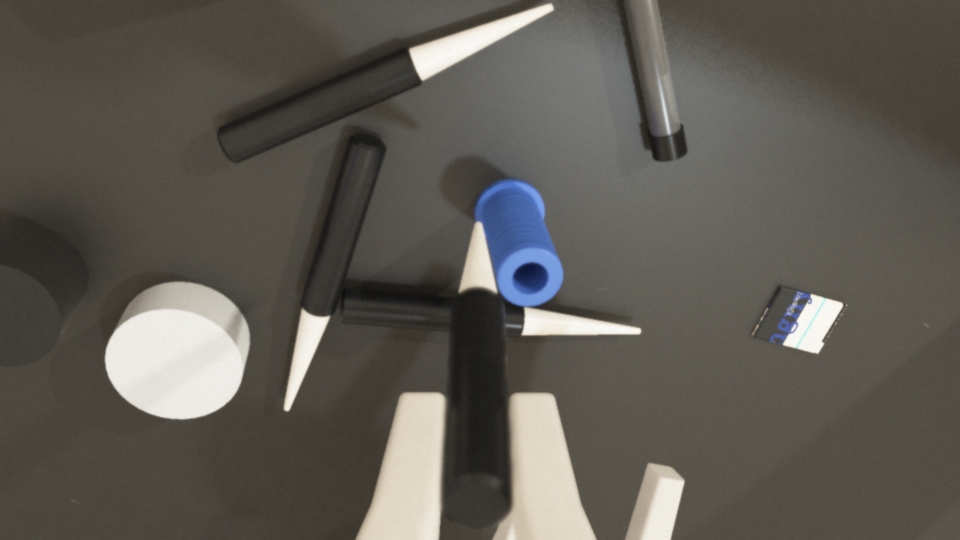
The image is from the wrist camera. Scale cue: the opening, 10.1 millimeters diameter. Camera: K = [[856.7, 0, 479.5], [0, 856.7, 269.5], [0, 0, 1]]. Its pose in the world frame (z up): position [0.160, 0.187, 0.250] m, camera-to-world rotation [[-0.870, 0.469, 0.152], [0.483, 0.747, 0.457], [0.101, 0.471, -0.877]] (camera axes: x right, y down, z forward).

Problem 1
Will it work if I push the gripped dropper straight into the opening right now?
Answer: No. Swing the gripped dropper's back end 6 degrees right, pivoting on its leading end. Shift the gripped dropper 9.6 mm right and 21.4 mm away from the camera. Then slide it straight in.
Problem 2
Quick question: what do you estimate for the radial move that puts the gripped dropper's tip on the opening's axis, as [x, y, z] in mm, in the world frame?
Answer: [-4.0, 23.1, 0.0]
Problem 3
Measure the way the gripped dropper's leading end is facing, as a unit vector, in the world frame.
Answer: [-0.09, 0.05, -0.99]
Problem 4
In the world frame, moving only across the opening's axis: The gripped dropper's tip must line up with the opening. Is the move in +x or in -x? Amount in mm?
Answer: -x, 4.0 mm
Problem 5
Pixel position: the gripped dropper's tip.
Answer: (478, 225)
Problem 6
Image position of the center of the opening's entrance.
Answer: (530, 278)
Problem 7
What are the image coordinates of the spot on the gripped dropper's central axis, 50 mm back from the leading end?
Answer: (477, 327)
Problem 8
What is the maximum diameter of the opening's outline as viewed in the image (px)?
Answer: 37 px
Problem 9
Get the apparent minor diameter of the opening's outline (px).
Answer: 31 px
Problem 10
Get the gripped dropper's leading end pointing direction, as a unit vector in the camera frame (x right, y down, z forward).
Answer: [0.00, -0.47, 0.88]
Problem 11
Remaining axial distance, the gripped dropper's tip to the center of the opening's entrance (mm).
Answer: 3.0 mm
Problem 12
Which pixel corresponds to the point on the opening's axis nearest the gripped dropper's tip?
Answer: (532, 283)
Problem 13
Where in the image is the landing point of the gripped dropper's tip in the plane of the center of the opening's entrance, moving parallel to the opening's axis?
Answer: (477, 220)
